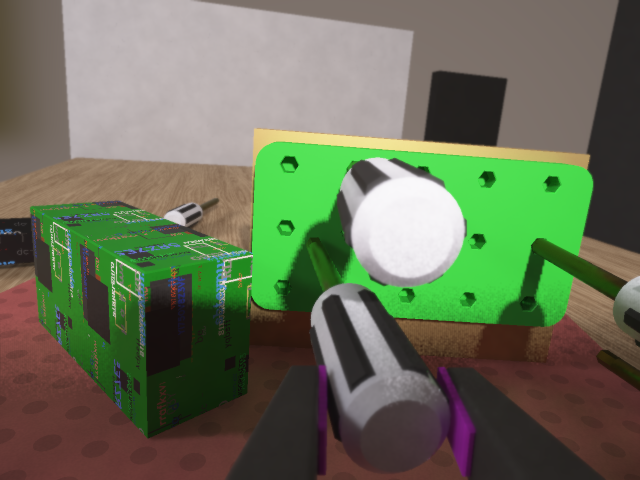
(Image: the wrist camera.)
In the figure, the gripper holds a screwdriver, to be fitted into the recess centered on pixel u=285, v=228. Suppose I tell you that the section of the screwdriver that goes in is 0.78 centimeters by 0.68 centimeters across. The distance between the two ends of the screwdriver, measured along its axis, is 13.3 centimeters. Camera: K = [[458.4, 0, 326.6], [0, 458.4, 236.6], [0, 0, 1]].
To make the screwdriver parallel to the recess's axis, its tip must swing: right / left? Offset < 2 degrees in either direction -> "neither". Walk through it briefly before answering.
Tip at (313, 244)
50 mm back along its center line: (330, 281)
If it were straight, that would be at (312, 280)
The difference has a component of 18.0 px right
At about 2.82 px/mm, that's 18.0 / 2.82 = 6.4 mm
Its back end leans asin(6.4 / 50) = 7° that way, so its tip points left
Answer: Right
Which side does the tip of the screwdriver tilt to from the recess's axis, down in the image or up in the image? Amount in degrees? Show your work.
Tip at (313, 244)
50 mm back along its center line: (330, 281)
If it were straight, that would be at (312, 280)
The difference has a component of 1.4 px down in the image
At about 2.67 px/mm, that's 1.4 / 2.67 = 0.5 mm
Its back end leans asin(0.5 / 50) = 1° that way, so its tip points up in the image
Answer: 1 degree up
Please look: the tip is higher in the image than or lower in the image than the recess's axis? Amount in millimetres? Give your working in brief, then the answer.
Tip at (313, 244), recess at (285, 228)
Gap along the axis ≈ 0.6 mm
Pushed straight in, it lands at (313, 243)
Its miss has a component of 15.6 px down in the image
Scale that way ≈ 2.12 px/mm
Offset = 15.6 / 2.12 = 7.4 mm
Answer: 7.4 mm lower
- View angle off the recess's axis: 14 degrees
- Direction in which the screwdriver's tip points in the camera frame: [-0.15, -0.25, 0.96]
